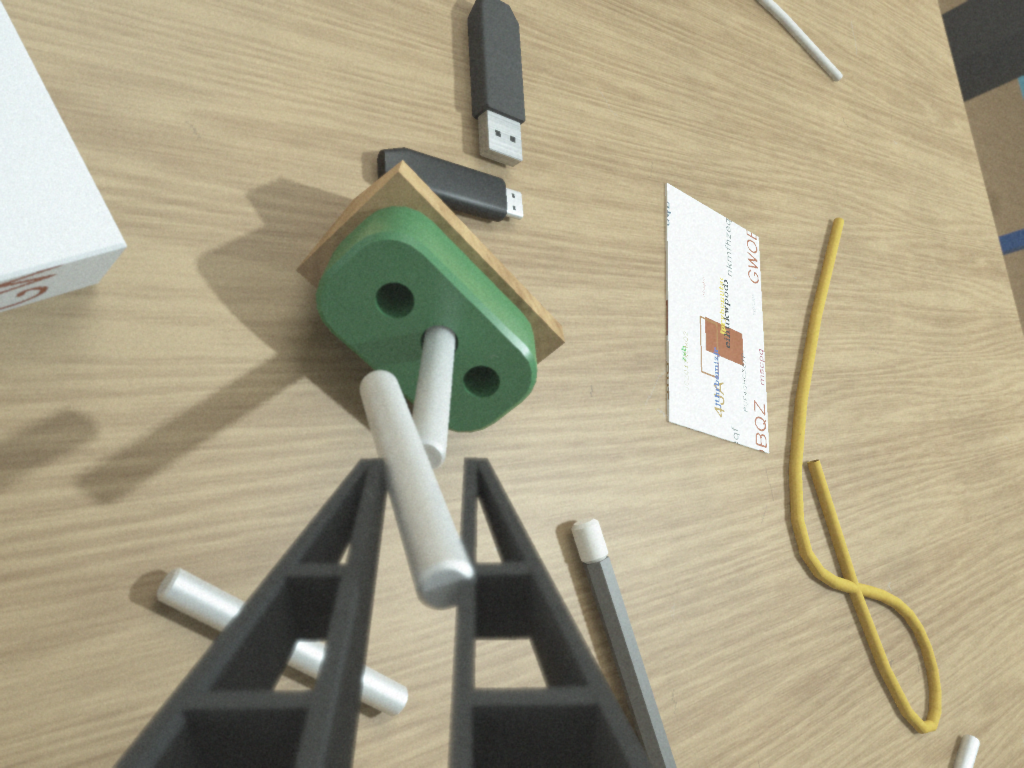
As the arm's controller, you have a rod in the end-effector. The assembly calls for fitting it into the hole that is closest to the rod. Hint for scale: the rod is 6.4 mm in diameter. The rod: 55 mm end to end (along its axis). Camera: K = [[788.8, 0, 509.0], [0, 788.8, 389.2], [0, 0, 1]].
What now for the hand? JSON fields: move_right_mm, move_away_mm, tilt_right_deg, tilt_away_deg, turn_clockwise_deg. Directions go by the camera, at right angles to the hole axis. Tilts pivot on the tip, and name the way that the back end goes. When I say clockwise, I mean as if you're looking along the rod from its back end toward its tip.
{"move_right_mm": -0.9, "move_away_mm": -1.0, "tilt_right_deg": -12, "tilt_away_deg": 10, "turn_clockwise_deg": 0}
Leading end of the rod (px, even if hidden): (378, 386)
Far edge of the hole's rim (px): (390, 317)
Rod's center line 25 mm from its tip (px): (402, 456)
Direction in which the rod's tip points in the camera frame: [-0.28, -0.40, 0.88]
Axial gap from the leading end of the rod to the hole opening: 32.9 mm
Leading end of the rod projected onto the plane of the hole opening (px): (398, 305)
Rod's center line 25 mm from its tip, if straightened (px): (357, 475)
